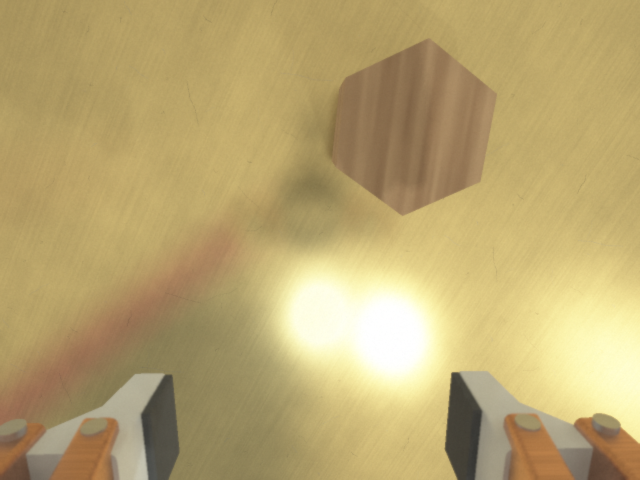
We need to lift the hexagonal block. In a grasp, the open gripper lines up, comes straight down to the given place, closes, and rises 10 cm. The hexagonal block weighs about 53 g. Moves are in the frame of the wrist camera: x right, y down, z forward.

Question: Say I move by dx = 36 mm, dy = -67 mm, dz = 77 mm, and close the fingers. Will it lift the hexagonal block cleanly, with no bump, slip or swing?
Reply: Yes

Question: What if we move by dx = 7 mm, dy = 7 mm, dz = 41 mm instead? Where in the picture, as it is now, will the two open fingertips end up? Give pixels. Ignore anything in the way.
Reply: (237, 387) and (432, 385)

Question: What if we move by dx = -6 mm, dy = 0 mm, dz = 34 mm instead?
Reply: (191, 372) and (396, 371)
